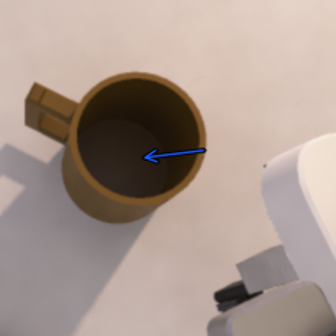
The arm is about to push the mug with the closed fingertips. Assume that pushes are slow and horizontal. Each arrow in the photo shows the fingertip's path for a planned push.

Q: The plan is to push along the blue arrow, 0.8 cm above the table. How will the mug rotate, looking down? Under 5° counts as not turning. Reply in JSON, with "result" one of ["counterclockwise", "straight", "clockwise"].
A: {"result": "straight"}
